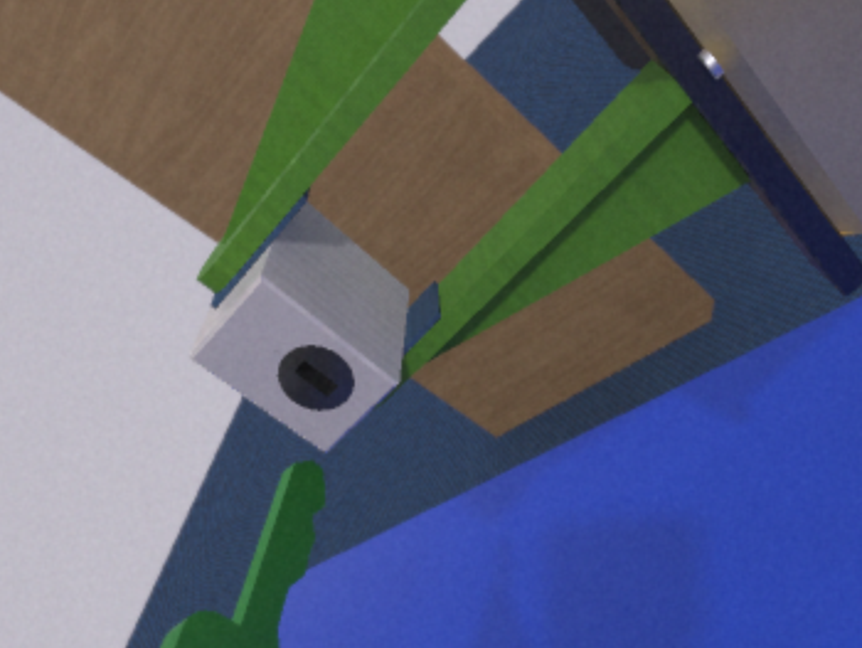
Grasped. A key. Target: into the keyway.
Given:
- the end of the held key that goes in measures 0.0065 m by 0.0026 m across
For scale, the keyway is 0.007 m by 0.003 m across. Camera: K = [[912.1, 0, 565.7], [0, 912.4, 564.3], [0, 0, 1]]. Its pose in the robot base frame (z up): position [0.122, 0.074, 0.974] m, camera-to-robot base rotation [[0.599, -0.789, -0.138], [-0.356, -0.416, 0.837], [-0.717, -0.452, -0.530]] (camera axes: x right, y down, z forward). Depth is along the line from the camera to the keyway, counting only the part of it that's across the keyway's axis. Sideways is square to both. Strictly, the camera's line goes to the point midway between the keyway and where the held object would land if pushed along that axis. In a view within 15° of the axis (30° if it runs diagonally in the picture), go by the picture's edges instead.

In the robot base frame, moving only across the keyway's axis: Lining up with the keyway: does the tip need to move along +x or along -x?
-x
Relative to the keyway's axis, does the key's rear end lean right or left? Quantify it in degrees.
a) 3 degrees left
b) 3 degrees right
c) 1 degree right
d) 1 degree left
a
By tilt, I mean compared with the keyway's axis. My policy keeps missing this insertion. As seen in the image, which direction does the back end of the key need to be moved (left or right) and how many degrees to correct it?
Right, 3 degrees
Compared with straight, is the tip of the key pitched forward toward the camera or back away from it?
The tip is pitched forward toward the camera.
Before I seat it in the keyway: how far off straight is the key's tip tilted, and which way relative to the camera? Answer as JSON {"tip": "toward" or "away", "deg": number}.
{"tip": "toward", "deg": 2}
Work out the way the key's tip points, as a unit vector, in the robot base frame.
[0.43, 0.90, -0.07]
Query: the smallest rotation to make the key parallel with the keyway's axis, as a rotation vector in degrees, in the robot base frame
[2, -1, 3]
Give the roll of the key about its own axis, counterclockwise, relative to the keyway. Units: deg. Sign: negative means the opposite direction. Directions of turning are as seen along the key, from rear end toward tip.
-3
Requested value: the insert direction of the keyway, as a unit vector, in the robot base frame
[0.38, 0.92, -0.03]
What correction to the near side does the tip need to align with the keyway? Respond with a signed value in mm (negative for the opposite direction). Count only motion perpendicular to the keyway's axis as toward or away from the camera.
-4.0
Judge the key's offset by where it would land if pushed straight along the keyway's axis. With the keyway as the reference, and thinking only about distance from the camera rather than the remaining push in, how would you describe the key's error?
Closer to the camera than the target
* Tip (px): (311, 468)
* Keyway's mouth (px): (316, 378)
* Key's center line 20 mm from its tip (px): (281, 565)
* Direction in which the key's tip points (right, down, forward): [-0.02, -0.68, 0.73]
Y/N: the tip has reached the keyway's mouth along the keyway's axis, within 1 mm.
No
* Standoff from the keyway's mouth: 29.7 mm
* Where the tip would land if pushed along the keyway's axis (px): (334, 362)
